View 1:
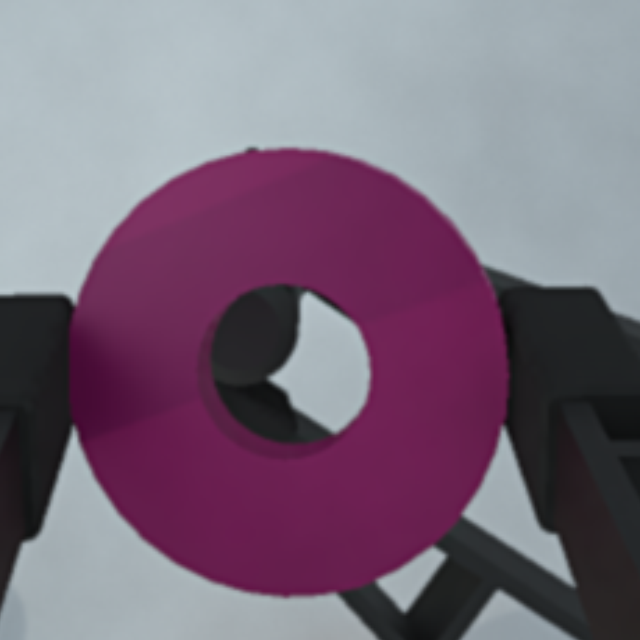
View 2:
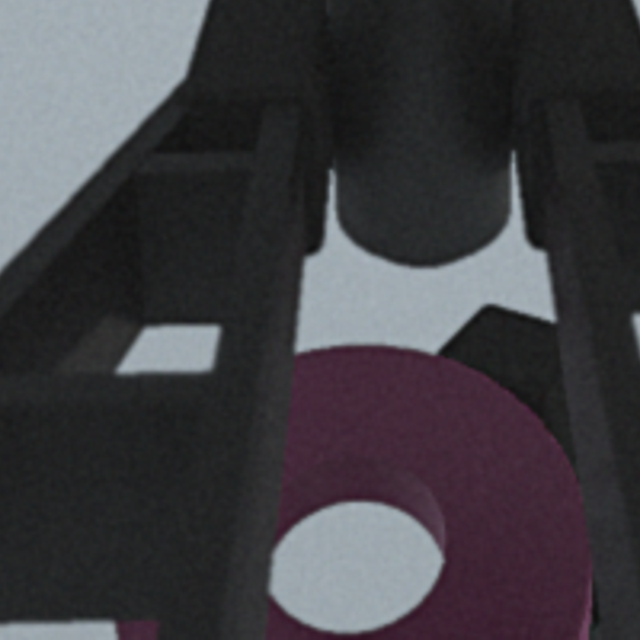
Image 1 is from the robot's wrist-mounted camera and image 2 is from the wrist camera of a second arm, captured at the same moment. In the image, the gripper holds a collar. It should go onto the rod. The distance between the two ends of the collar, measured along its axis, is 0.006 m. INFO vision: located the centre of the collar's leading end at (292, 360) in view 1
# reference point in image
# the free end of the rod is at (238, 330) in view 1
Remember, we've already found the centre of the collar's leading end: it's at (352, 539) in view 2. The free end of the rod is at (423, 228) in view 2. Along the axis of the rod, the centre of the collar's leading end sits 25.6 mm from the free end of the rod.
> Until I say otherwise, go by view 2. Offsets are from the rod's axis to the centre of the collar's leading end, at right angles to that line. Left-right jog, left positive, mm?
-6 mm
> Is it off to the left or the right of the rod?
left
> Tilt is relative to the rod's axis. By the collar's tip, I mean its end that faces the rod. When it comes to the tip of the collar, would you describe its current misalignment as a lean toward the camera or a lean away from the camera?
Toward
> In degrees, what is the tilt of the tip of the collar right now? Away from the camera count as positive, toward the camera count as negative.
-8°
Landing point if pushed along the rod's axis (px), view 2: (341, 260)
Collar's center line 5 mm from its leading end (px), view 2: (355, 581)
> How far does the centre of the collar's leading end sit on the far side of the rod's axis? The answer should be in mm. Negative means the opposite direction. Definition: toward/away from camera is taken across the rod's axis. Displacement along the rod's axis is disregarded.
-3
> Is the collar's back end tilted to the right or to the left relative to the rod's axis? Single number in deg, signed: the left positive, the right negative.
-1
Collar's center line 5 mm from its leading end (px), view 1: (283, 370)
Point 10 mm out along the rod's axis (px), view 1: (232, 351)
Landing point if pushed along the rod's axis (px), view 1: (296, 302)
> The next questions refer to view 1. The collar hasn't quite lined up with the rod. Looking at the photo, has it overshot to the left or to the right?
It has overshot to the right.
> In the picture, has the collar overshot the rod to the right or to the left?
It has overshot to the right.
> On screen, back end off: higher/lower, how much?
Higher, 4°
